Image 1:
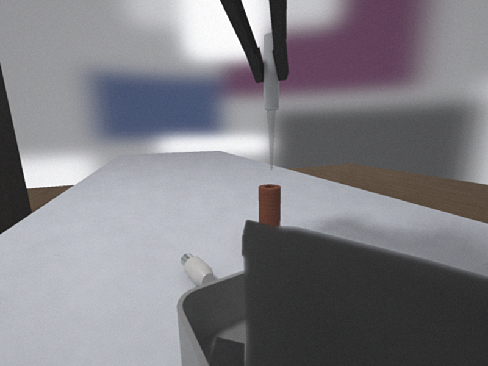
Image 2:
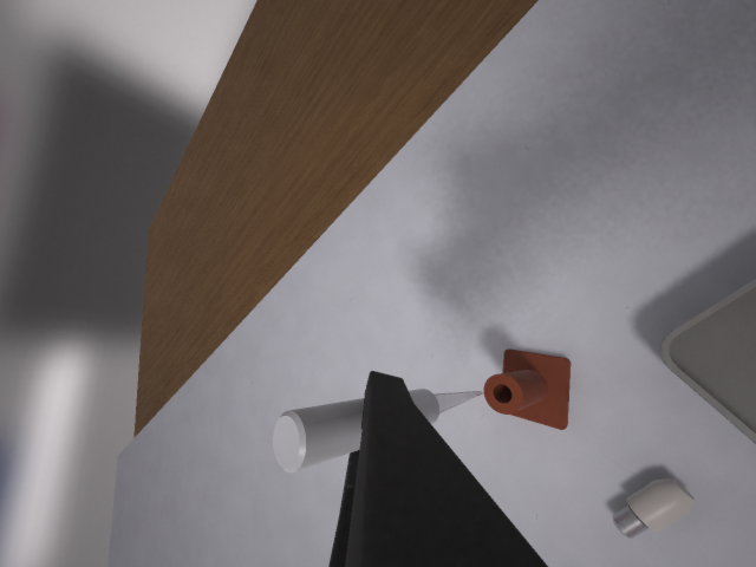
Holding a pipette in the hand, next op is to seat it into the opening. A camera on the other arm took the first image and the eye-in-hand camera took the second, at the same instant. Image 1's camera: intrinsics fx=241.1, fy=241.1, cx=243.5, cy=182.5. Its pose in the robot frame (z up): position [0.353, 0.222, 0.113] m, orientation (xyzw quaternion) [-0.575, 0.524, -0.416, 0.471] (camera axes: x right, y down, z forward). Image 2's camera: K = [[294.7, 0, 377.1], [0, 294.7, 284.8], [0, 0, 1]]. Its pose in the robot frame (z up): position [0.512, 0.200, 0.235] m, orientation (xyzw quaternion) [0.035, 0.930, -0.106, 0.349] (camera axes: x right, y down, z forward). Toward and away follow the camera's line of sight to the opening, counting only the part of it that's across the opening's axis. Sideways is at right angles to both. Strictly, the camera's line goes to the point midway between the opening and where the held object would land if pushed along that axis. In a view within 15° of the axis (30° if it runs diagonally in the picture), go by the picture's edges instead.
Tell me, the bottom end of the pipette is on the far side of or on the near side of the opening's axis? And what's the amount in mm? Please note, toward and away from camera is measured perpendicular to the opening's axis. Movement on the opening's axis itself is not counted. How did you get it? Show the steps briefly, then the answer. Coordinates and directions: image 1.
Image 1: leading end at (271, 169), opening at (269, 186)
Image 2: leading end at (481, 392), opening at (502, 393)
Let g be the gap along the axis, d the offset away from image 1's camera, and s the offset to the right in image 1
s ≈ 1.5 mm
In image 1 it looks 16.0 mm out along the axis: 0.97 g + 0.23 d = 16.0
In image 2 it looks 9.6 mm out along the axis: 0.35 g + 0.88 d - 0.32 s = 9.6
Solving: g = 15.2 mm, d = 5.4 mm
=> 5.4 mm to the far side
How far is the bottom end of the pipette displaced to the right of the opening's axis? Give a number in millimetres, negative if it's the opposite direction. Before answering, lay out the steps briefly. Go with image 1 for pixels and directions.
Leading end at (271, 169), opening at (269, 186)
Gap along the axis ≈ 15.1 mm
Pushed straight in, it lands at (271, 185)
Its miss has a component of 1.6 px right
Scale that way ≈ 1.07 px/mm
Offset = 1.6 / 1.07 = 1.5 mm
=> +1.5
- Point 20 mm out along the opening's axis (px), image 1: (269, 165)
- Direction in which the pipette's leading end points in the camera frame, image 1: [0.02, 0.98, 0.21]
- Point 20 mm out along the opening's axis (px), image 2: (488, 397)
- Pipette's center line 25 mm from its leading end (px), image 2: (459, 398)
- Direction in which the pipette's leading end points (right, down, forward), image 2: [0.66, 0.17, 0.73]
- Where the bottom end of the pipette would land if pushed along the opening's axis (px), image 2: (492, 389)
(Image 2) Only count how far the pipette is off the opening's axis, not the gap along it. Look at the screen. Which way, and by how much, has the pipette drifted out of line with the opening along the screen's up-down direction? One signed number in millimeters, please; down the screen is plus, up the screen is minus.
-3.2 mm
